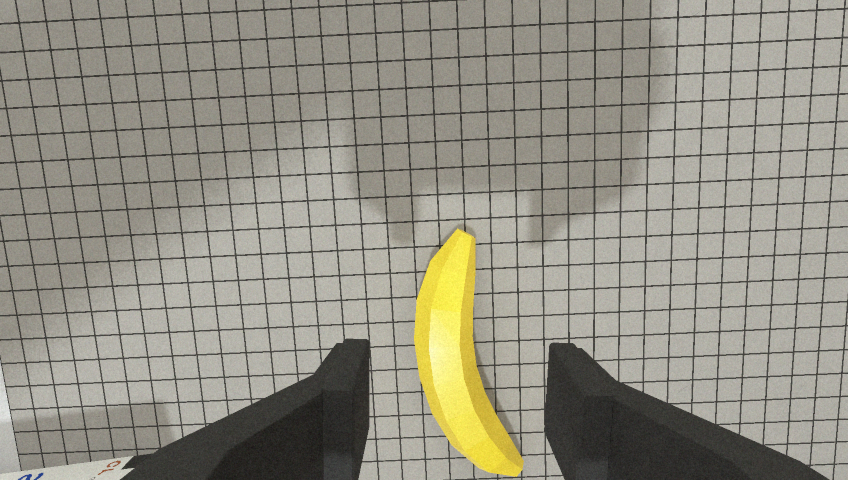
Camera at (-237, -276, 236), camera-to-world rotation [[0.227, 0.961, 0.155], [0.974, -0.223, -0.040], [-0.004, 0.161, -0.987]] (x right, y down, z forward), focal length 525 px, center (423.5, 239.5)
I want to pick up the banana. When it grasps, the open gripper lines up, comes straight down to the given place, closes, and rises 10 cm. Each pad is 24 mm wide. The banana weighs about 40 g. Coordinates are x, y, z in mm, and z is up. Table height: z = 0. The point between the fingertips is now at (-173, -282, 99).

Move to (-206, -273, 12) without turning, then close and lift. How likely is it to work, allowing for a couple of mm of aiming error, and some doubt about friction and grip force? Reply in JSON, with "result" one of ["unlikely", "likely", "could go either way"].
{"result": "unlikely"}
